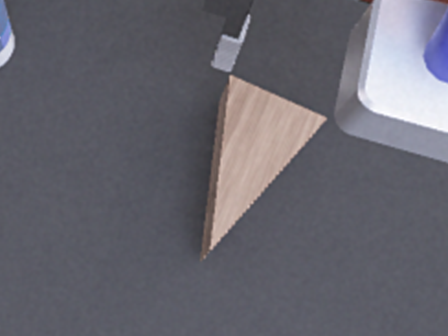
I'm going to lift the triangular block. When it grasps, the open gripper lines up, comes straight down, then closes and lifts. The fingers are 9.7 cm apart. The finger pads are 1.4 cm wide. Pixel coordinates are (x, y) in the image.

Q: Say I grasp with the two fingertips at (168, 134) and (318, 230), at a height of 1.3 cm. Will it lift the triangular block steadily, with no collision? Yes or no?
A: Yes
